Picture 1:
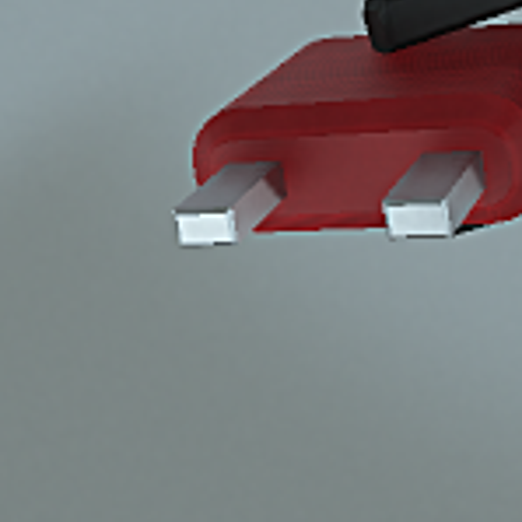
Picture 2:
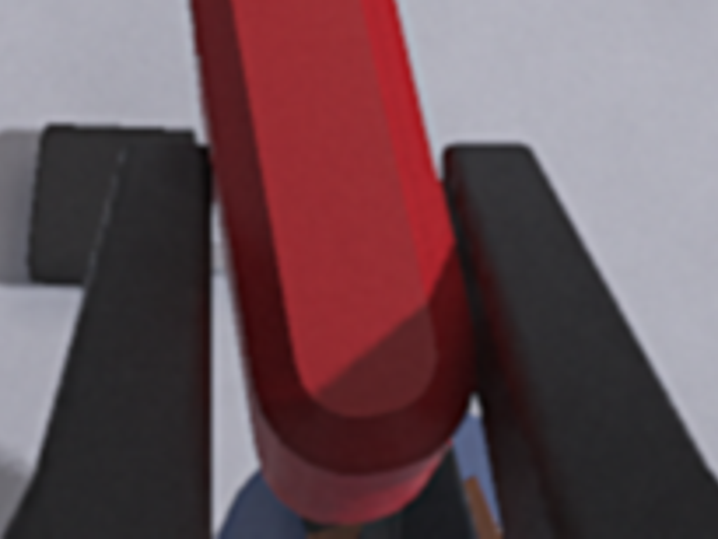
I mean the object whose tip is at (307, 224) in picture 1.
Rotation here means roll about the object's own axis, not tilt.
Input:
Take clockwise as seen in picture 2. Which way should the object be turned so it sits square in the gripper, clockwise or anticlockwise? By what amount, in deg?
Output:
Clockwise, 9.3°
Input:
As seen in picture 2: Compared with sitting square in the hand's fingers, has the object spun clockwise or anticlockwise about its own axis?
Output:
Anticlockwise
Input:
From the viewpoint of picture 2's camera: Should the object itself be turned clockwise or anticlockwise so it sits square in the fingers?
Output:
Clockwise
